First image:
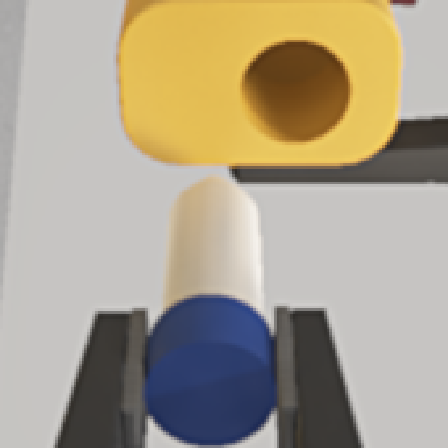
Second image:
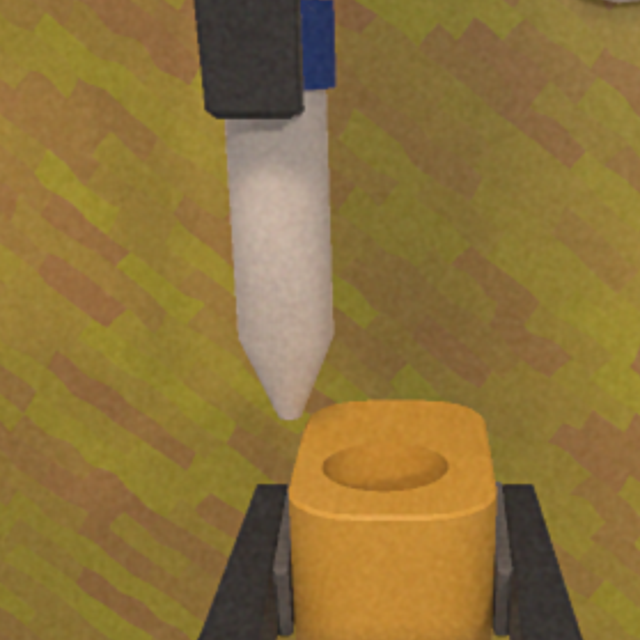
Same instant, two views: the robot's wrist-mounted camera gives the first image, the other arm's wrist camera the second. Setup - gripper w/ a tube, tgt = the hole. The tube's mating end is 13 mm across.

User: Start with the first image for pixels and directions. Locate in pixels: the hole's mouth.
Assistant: (295, 92)

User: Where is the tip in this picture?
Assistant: (213, 184)

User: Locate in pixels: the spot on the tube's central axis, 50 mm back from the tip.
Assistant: (210, 375)

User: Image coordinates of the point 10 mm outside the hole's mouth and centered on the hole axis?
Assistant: (298, 120)

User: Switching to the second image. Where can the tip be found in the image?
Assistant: (290, 415)

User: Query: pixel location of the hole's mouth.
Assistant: (385, 465)

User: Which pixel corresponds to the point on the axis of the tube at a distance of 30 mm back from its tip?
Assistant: (279, 199)

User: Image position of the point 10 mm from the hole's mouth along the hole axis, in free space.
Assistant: (384, 393)

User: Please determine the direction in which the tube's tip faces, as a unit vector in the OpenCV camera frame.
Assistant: [0.00, 0.92, 0.38]

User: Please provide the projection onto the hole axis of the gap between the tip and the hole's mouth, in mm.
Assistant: 3 mm

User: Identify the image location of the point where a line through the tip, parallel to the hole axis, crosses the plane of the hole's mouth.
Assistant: (290, 432)

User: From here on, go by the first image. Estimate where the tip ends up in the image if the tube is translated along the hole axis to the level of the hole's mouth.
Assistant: (214, 176)

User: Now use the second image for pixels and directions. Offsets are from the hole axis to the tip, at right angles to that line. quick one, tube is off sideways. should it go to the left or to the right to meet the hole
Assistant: to the right

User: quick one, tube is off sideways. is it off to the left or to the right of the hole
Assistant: to the left

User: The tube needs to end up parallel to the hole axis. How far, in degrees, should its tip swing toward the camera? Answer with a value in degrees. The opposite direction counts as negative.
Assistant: 0

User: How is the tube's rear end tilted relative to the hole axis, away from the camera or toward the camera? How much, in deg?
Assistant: 0 degrees

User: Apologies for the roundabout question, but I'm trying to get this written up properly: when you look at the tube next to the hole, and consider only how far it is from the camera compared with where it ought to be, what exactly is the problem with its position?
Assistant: It's too far from the camera

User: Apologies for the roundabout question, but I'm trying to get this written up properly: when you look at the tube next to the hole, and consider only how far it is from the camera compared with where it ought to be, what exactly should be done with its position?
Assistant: Move it closer to the camera
